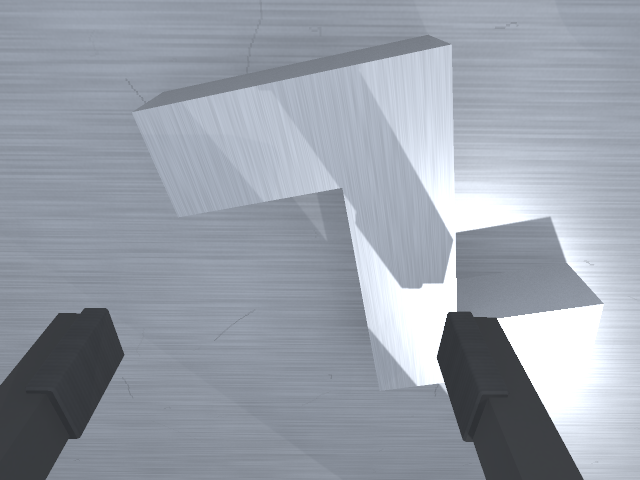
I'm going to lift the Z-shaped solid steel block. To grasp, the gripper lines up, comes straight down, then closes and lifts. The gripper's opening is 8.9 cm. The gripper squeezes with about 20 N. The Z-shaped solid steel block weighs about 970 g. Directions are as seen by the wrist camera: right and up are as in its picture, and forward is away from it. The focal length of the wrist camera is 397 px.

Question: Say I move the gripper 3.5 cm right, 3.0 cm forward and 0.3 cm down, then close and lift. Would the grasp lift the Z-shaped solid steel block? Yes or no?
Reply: No

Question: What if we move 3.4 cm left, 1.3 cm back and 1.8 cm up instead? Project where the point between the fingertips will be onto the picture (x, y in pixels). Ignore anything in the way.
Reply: (132, 272)

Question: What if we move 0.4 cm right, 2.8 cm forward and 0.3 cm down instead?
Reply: (300, 322)

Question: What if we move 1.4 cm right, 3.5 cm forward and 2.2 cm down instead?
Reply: (328, 371)
